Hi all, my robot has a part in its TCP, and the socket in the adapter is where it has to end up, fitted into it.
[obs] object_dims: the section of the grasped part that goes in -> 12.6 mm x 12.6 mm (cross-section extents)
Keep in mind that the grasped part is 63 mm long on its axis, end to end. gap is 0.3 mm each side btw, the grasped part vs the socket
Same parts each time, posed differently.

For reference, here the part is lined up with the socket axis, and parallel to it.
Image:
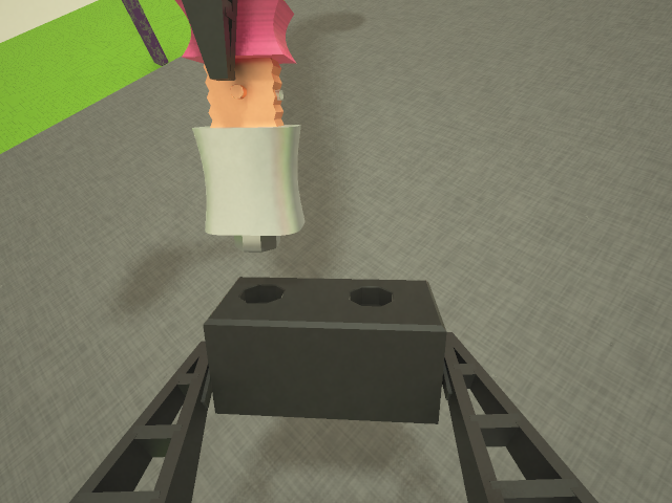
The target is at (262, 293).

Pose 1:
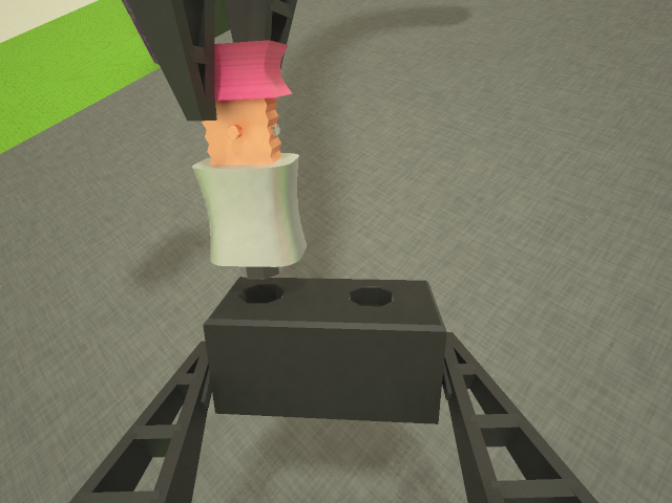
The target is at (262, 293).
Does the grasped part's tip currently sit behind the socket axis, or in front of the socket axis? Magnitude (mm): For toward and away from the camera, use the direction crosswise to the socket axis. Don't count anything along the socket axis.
behind, 1.9 mm
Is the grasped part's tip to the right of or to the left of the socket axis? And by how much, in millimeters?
right, 0.6 mm
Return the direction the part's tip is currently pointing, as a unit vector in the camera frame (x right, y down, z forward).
[0.05, 0.92, 0.40]

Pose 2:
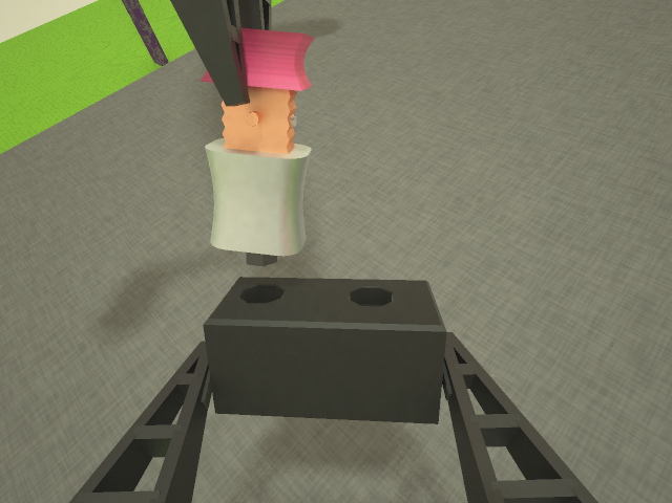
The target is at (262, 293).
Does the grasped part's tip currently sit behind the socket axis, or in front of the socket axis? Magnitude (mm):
behind, 4.4 mm
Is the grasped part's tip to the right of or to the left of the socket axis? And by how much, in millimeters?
right, 0.2 mm
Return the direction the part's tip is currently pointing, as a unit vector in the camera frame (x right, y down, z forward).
[-0.08, 0.90, 0.43]

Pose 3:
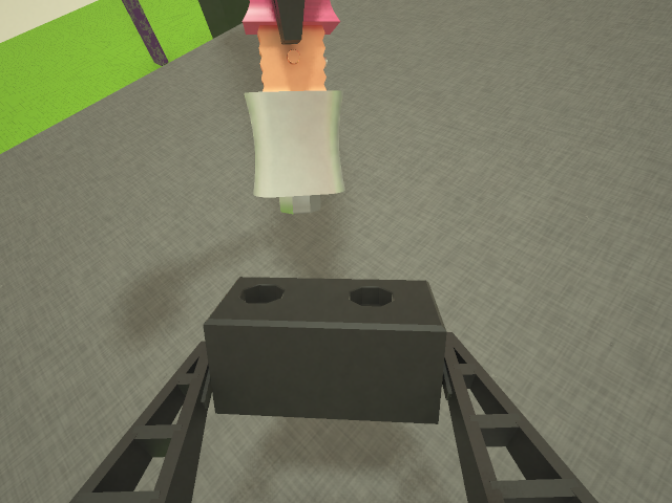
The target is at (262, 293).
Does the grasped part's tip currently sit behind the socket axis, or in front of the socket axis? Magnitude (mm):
behind, 7.5 mm
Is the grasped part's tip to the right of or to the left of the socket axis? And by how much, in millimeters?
right, 13.5 mm
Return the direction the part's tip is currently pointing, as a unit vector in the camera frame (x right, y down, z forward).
[0.03, 0.95, 0.32]

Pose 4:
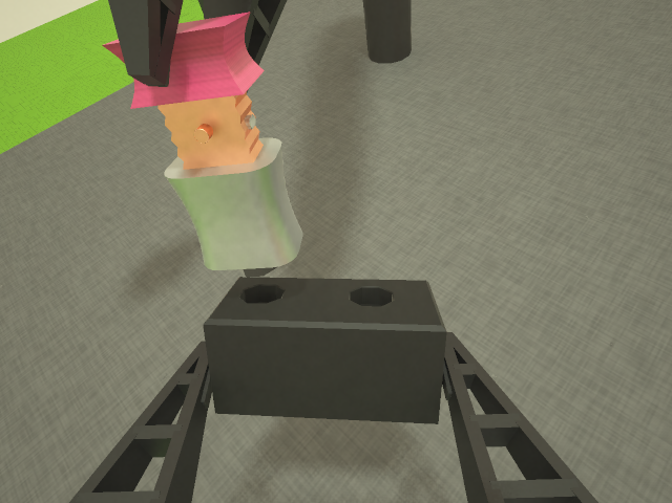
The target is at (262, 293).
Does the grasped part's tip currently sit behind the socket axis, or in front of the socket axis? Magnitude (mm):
in front, 2.6 mm
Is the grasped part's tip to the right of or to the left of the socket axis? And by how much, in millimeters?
0.0 mm
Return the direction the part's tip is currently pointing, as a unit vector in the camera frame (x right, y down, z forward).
[0.14, 0.79, 0.59]

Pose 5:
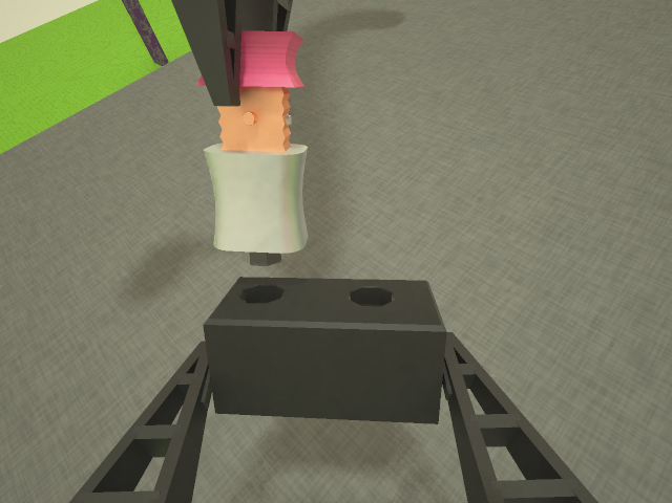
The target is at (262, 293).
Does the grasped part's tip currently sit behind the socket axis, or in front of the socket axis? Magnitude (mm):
behind, 5.0 mm
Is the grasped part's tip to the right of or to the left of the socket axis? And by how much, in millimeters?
right, 1.3 mm
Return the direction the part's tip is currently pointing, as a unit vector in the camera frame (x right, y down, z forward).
[-0.02, 0.92, 0.39]

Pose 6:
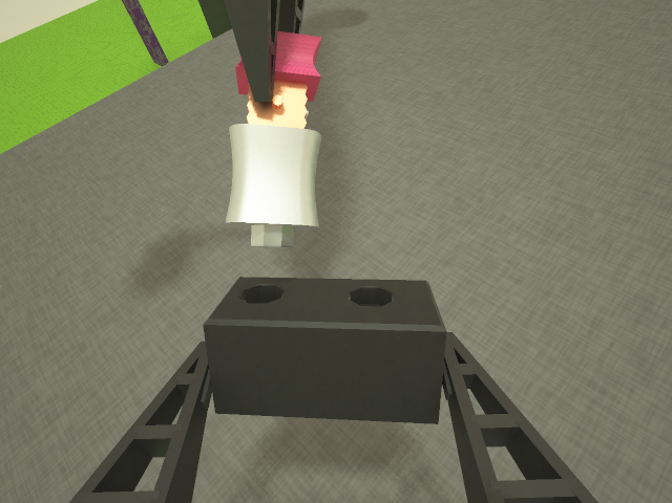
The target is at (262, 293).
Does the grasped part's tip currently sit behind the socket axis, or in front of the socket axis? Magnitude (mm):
behind, 0.9 mm
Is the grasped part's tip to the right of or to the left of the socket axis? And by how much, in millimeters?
right, 4.0 mm
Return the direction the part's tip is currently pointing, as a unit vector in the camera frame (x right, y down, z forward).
[-0.03, 1.00, -0.06]

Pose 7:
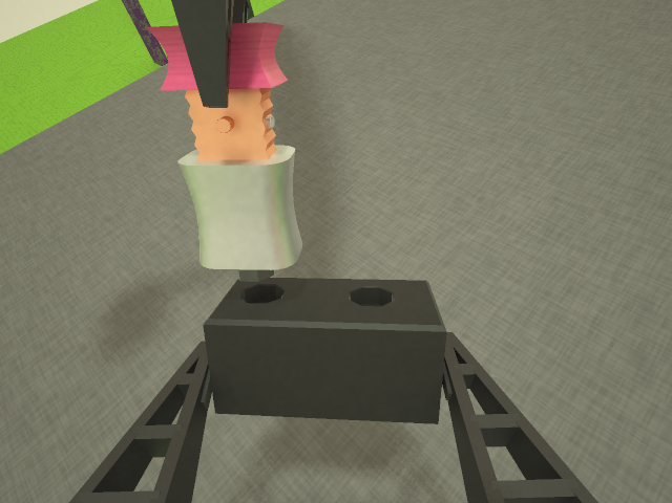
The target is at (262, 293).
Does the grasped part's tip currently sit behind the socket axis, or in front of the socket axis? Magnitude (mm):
in front, 4.8 mm
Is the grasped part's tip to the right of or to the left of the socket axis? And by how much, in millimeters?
left, 1.5 mm
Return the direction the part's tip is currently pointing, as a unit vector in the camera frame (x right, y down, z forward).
[0.03, 0.89, 0.46]
